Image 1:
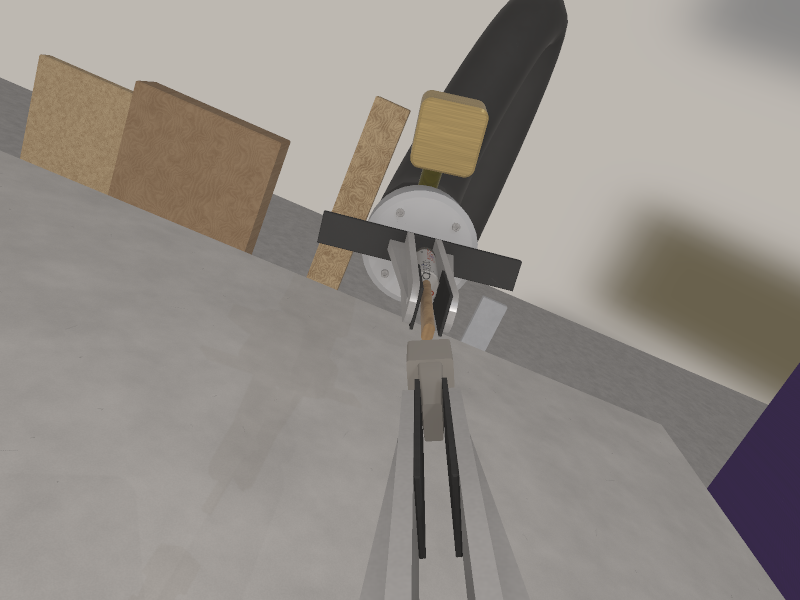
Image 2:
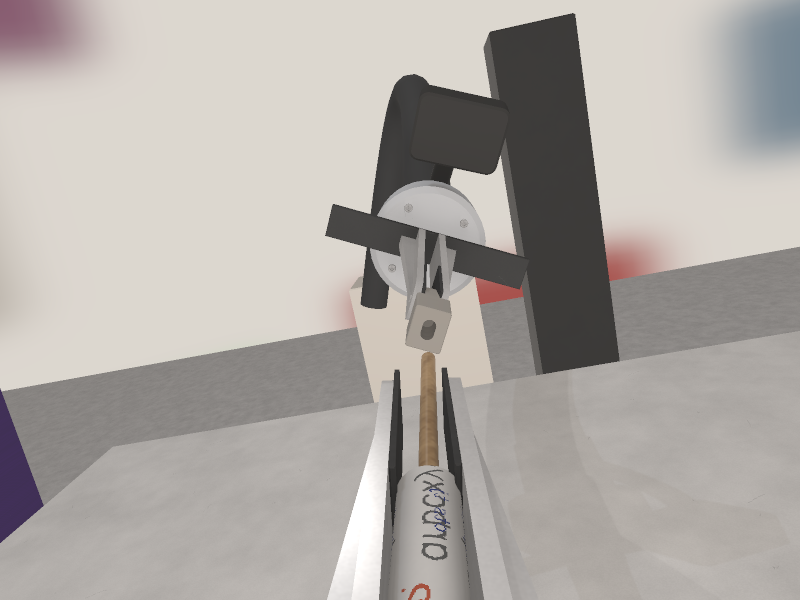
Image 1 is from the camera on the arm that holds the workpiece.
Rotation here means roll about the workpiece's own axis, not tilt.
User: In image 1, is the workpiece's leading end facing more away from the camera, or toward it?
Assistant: away
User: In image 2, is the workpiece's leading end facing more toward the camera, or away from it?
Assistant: toward
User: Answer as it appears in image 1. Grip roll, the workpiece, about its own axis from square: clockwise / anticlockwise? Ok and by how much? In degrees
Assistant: 0°
